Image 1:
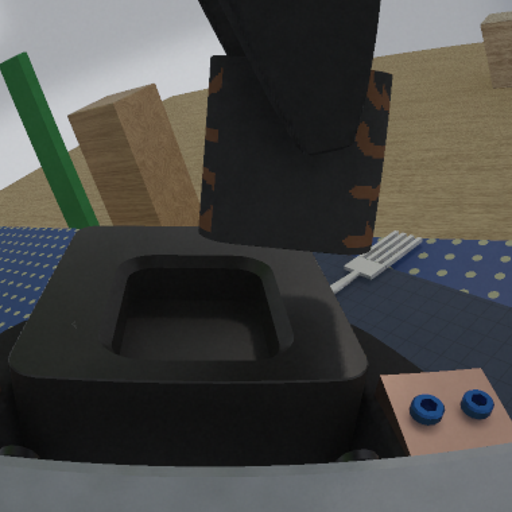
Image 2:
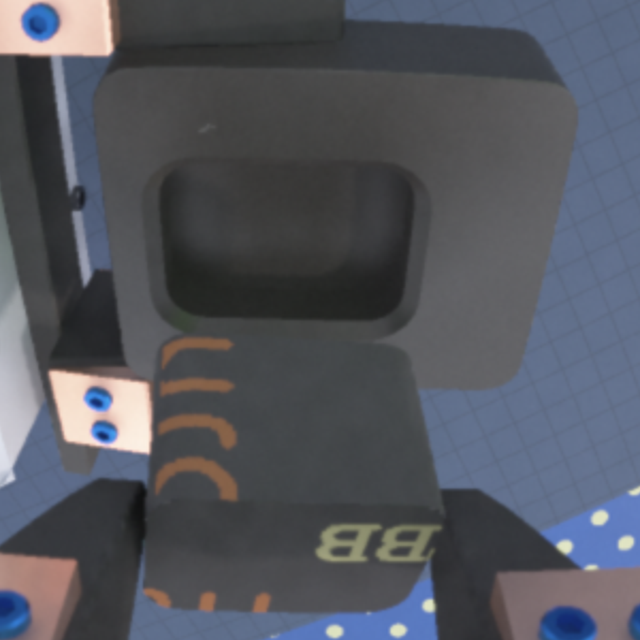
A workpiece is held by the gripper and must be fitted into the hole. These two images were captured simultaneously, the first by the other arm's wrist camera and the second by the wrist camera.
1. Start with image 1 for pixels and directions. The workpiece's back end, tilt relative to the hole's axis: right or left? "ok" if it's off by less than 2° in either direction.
Right
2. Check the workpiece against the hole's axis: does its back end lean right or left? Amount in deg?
Right, 2.7°
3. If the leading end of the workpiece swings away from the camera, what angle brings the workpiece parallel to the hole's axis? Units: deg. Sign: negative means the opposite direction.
5.0
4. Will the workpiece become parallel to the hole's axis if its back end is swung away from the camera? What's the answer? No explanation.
No
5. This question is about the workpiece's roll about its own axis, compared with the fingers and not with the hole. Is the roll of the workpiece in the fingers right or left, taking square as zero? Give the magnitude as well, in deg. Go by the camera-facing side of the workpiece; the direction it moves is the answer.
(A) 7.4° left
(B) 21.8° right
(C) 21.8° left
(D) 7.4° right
A
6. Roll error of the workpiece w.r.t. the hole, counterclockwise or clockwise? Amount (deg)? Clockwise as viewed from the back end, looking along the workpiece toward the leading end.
Clockwise, 7.3°
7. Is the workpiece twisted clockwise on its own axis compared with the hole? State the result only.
Yes
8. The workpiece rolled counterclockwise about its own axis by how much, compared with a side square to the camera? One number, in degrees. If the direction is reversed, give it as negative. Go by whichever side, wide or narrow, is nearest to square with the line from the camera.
3.9
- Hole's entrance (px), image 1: (195, 298)
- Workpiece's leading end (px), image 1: (282, 219)
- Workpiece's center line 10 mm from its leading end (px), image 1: (288, 158)
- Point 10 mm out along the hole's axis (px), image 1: (196, 244)
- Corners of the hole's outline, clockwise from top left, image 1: (129, 258), (259, 259), (286, 352), (106, 350)
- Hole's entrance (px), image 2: (285, 255)
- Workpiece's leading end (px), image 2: (277, 404)
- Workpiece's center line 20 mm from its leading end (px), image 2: (286, 531)
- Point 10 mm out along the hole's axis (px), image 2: (283, 301)
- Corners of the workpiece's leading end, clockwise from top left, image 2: (156, 328), (420, 345), (377, 464), (150, 454)
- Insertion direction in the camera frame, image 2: [0.04, -0.62, 0.78]
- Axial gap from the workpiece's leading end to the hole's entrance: 15 mm
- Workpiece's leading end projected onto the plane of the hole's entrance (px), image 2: (280, 332)
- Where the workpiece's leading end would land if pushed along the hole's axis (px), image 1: (275, 299)
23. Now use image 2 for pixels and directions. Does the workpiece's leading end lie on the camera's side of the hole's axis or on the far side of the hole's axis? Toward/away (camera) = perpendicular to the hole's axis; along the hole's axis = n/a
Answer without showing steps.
Far side
